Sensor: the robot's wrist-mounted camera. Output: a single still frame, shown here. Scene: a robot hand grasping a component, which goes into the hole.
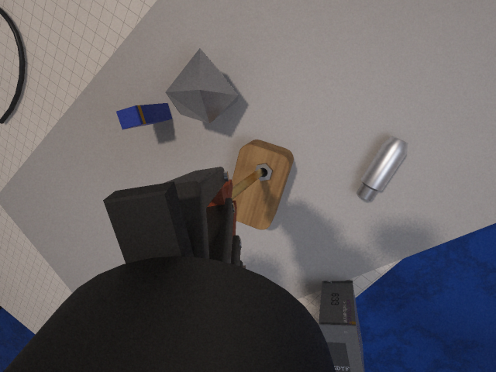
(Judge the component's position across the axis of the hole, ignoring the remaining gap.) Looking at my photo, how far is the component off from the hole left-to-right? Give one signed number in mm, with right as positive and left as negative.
-3 mm

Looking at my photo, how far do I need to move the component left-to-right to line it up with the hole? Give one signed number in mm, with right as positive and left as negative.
+3 mm

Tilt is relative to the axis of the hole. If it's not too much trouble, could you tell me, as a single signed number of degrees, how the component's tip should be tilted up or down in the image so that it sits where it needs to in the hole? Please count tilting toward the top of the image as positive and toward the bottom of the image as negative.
+4°

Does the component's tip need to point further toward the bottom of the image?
No
